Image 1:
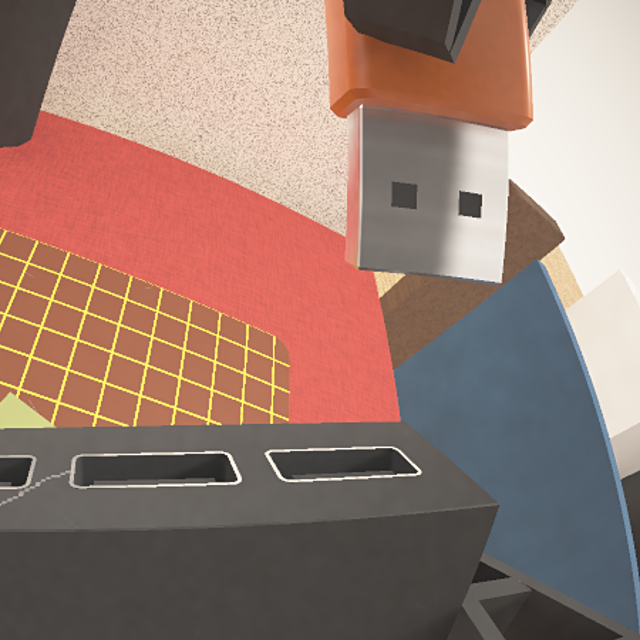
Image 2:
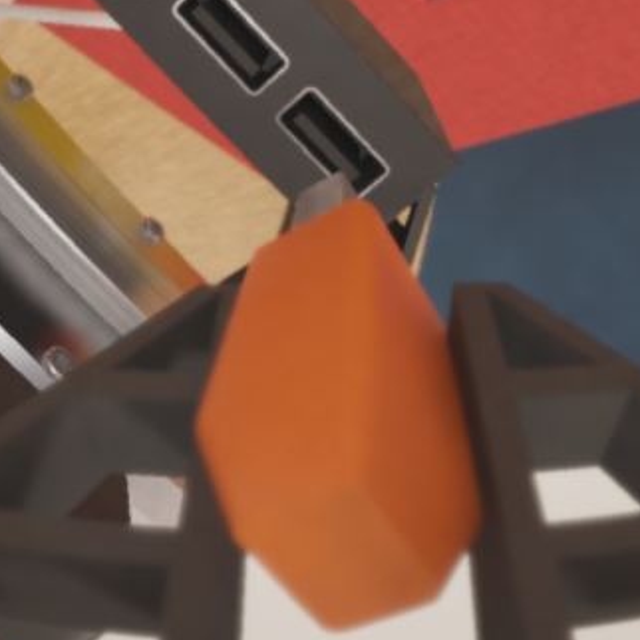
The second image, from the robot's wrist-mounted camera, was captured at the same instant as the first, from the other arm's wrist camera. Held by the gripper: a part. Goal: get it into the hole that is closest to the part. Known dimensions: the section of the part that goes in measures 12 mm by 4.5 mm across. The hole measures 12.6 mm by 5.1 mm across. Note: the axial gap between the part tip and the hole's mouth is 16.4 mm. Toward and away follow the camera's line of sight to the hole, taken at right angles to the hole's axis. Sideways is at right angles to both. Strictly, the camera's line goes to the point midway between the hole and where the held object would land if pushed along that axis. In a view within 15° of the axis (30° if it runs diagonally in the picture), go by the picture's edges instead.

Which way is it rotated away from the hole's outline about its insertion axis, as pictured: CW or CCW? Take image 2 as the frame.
CW

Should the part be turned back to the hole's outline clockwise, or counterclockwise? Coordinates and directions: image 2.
counterclockwise

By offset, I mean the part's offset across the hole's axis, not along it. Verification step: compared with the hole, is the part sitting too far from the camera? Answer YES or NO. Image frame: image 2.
YES

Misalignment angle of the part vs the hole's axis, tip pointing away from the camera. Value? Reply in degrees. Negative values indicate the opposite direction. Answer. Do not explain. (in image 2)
0.7

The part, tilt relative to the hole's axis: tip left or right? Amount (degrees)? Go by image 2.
Right, 1.2°

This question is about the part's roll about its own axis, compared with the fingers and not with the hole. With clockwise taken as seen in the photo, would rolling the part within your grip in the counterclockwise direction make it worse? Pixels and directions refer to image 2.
Yes

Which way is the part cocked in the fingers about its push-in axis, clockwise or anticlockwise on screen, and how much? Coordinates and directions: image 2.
anticlockwise, 29.4°
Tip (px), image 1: (423, 273)
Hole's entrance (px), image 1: (344, 463)
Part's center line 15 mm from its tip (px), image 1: (427, 81)
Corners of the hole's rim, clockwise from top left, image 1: (267, 452), (394, 448), (420, 473), (284, 480)
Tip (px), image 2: (353, 236)
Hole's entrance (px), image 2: (333, 144)
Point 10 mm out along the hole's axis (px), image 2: (331, 173)
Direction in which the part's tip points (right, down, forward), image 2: [0.03, -0.27, 0.96]
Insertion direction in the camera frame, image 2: [0.01, -0.28, 0.96]
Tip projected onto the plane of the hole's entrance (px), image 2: (352, 177)
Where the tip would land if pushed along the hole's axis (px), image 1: (392, 466)
